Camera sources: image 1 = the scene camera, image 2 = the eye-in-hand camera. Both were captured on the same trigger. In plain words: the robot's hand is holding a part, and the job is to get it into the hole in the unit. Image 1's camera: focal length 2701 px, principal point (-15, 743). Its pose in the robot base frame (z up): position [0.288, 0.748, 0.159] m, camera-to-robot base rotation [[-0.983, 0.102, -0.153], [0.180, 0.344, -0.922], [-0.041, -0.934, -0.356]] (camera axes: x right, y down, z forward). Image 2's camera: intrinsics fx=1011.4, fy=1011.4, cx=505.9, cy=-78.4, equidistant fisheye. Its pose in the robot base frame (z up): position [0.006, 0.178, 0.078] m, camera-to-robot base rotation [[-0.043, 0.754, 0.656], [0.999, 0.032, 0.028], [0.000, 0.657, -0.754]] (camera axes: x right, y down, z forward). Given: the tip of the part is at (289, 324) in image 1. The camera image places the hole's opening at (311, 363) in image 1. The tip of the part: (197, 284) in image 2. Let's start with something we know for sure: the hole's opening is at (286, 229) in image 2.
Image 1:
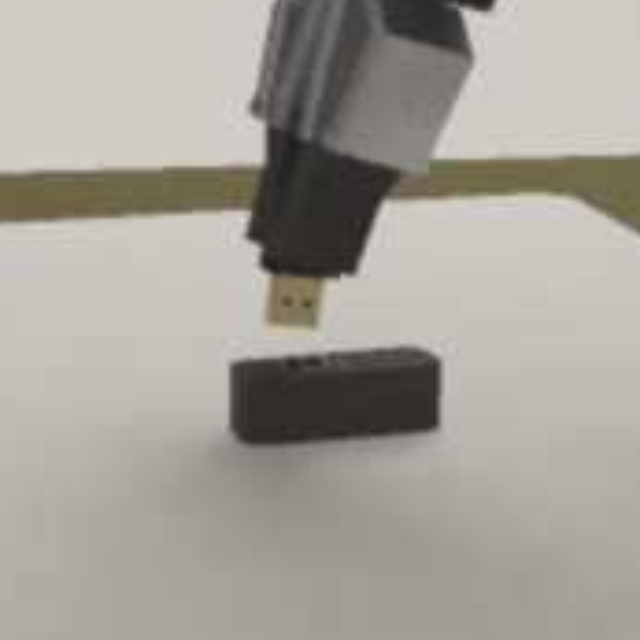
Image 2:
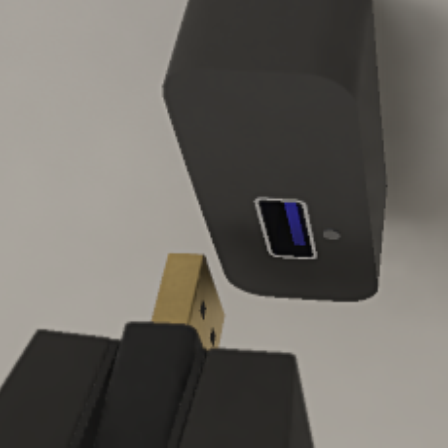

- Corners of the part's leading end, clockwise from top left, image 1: (262, 320), (310, 324), (317, 329), (268, 325)
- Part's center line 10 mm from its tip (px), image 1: (297, 282)
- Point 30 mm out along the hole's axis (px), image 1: (312, 233)
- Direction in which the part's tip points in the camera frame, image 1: [-0.13, 0.93, 0.35]
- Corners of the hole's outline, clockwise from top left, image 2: (257, 199), (302, 202), (314, 257), (272, 254)
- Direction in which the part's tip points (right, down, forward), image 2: [-0.04, -0.52, 0.85]
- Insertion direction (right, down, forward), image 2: [0.00, -0.66, 0.75]
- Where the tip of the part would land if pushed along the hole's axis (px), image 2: (207, 233)
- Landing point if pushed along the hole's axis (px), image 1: (289, 355)

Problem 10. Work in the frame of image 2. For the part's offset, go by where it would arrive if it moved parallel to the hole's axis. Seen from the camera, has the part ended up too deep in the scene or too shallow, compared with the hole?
Too deep

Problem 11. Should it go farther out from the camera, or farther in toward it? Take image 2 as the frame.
Farther in toward the camera, 5 mm.

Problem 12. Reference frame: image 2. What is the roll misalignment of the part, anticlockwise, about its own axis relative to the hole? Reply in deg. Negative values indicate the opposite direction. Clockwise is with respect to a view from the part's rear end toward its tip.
2

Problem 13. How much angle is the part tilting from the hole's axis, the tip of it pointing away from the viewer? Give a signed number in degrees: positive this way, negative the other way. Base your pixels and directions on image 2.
10

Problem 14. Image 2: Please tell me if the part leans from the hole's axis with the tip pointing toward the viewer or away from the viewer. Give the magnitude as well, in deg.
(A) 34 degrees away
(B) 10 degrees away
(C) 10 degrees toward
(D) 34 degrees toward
B

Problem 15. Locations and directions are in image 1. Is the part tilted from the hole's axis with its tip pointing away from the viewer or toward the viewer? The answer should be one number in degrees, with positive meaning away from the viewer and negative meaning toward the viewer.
-1

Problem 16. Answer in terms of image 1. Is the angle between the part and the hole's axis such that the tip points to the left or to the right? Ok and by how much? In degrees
Left, 10 degrees

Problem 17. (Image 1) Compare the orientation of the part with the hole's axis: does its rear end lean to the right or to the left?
Right
